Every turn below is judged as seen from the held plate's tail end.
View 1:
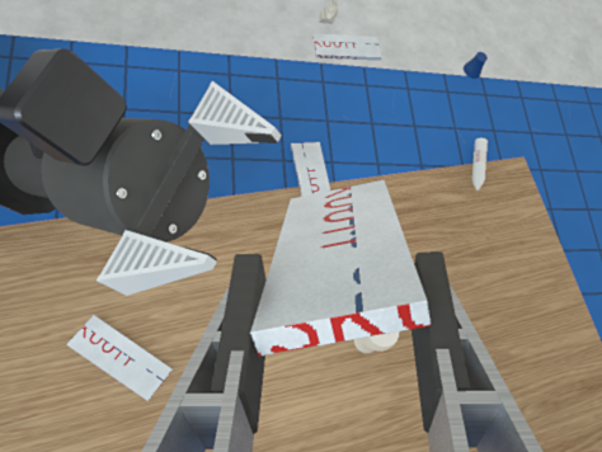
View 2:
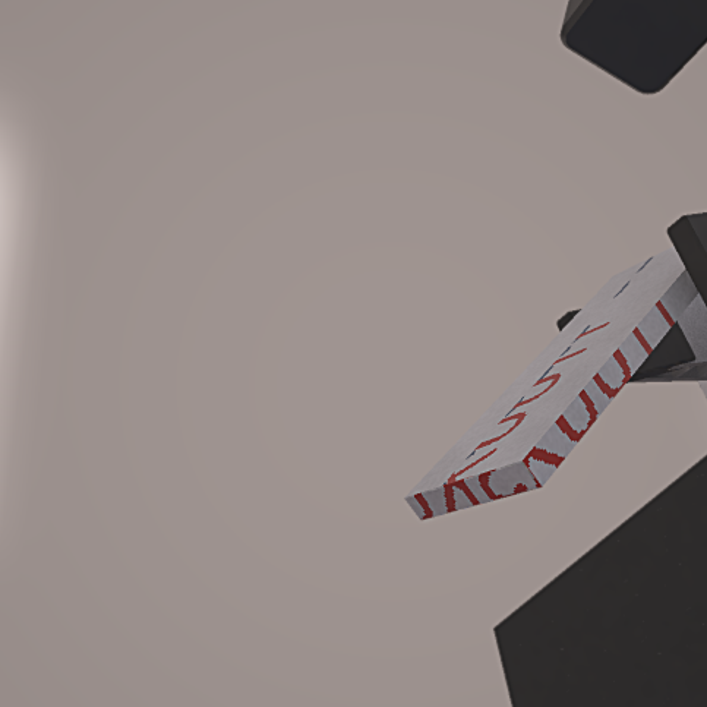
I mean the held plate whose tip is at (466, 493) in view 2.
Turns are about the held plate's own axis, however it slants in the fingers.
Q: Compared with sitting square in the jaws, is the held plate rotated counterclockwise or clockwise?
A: Counterclockwise
